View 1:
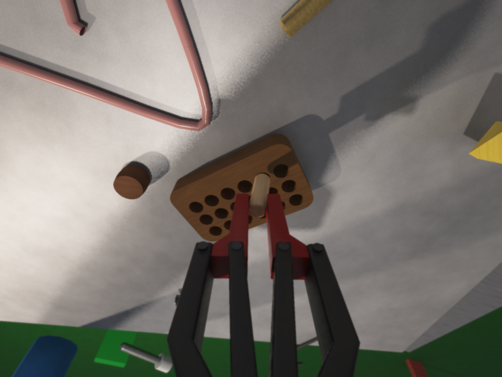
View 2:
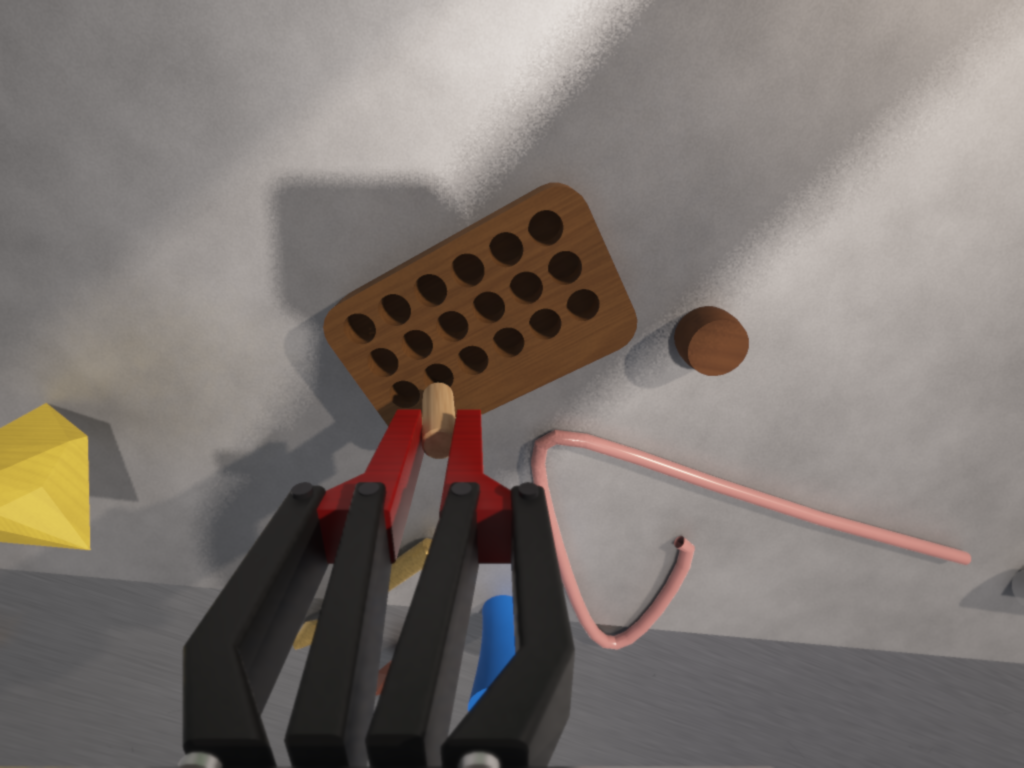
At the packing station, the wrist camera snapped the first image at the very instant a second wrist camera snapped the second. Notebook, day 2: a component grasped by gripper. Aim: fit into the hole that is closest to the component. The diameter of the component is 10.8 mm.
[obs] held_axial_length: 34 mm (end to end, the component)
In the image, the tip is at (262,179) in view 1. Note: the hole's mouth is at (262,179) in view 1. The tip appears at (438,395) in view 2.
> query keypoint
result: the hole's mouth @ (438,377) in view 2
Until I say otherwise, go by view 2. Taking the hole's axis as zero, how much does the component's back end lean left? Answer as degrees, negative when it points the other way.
-7
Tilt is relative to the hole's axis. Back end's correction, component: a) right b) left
b
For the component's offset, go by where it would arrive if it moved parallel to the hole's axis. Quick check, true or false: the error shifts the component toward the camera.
False
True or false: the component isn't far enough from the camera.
False
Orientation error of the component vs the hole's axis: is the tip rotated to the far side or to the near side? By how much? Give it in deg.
far side, 2°
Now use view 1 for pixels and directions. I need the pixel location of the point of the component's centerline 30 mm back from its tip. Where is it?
(257,207)
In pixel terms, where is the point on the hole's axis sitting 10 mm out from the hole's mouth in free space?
(263,187)
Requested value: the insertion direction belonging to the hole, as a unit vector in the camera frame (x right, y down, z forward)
[0.01, -0.57, 0.82]
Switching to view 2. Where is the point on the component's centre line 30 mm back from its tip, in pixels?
(439,438)
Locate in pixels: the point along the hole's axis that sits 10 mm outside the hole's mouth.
(434,389)
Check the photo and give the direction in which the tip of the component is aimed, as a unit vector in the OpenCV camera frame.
[-0.13, -0.41, 0.90]
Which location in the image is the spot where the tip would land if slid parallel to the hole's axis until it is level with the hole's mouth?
(440,387)
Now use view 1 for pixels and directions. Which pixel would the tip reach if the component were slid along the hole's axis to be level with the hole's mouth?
(262,174)
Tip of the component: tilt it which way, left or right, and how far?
8° to the left
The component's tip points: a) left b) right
b
